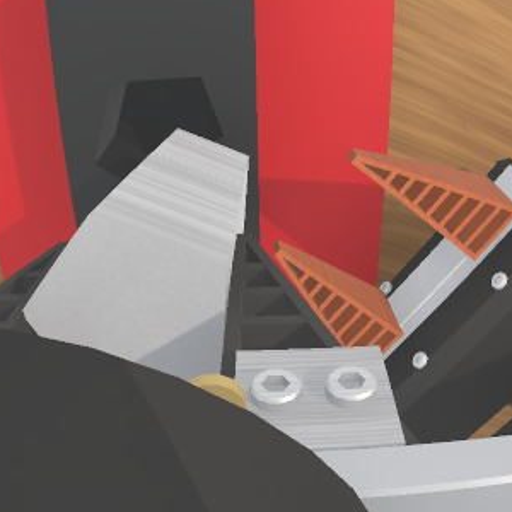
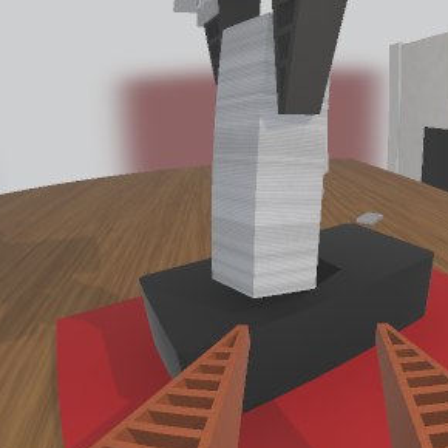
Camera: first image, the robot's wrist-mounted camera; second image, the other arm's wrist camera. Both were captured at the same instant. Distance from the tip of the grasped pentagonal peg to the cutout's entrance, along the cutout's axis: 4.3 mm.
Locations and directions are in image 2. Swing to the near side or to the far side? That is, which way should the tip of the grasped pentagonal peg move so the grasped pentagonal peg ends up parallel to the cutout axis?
far side
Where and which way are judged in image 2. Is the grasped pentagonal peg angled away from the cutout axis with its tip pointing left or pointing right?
left
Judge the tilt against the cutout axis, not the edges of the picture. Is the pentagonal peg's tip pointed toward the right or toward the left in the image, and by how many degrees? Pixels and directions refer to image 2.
Toward the left, 5°
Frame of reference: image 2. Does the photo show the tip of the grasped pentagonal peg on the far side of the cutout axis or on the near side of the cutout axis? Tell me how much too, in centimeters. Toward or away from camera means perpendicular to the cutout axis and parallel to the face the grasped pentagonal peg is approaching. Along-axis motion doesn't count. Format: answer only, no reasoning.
near side, 1.4 cm
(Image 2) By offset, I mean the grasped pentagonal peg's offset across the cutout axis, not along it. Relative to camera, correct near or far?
Far
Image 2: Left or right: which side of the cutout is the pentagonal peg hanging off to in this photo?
left
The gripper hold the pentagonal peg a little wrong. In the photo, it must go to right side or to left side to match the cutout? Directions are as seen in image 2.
Right side
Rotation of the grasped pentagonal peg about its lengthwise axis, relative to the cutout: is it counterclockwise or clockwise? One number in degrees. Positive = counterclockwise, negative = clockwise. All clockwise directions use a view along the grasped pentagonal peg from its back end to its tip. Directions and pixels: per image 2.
-24
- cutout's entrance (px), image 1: x=160, y=138
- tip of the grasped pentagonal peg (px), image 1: x=195, y=188
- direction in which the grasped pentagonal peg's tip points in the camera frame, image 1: [0.03, -0.39, 0.92]
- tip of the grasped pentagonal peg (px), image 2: x=265, y=277
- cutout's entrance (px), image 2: x=286, y=269
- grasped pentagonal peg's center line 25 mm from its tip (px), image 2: x=268, y=198
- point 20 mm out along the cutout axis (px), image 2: x=284, y=216
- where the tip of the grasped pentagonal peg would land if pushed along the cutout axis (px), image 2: x=266, y=289
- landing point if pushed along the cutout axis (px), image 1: x=196, y=183
